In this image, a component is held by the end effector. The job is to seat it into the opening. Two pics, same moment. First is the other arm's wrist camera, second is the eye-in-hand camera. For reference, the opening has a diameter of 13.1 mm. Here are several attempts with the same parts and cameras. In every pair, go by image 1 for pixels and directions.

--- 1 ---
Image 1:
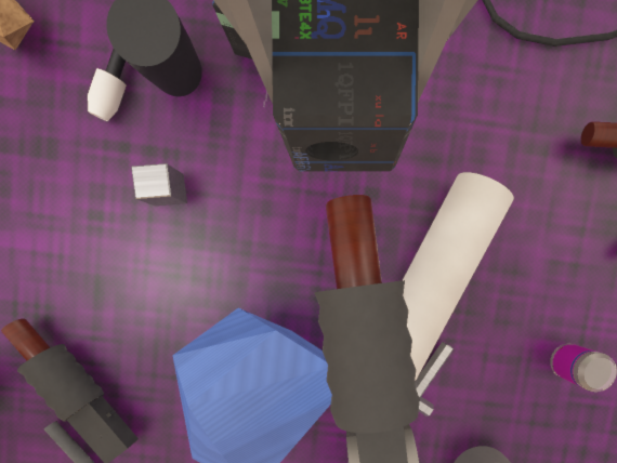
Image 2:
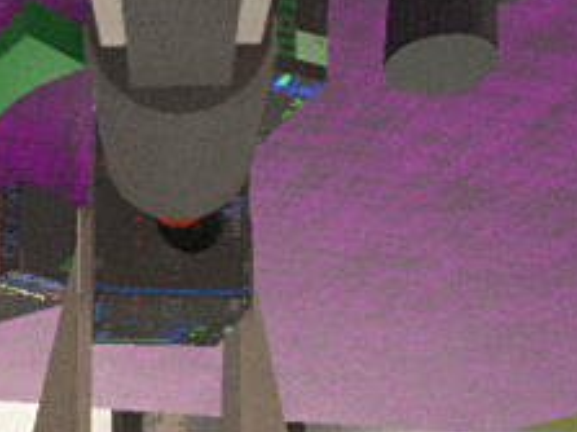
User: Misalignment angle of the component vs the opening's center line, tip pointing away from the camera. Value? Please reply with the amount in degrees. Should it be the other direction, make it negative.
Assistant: 0

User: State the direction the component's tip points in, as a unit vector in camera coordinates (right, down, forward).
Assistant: [-0.13, -0.99, -0.05]

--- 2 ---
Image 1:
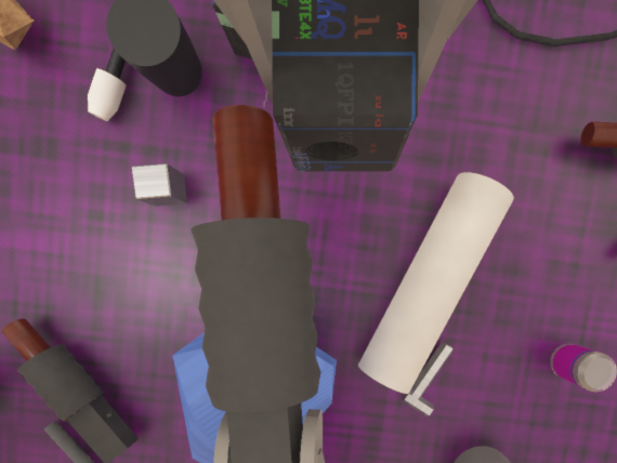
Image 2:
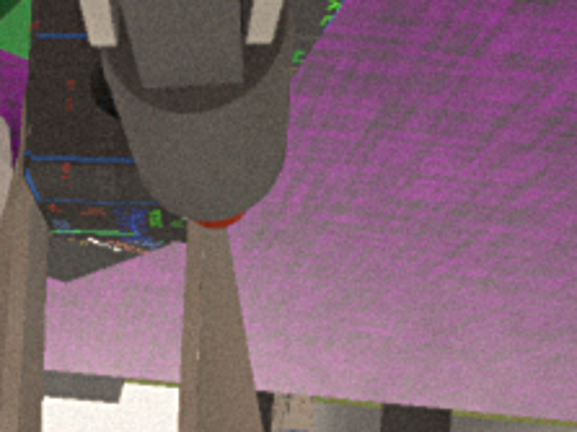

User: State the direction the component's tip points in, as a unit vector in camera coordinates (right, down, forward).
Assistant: [-0.07, -1.00, -0.06]
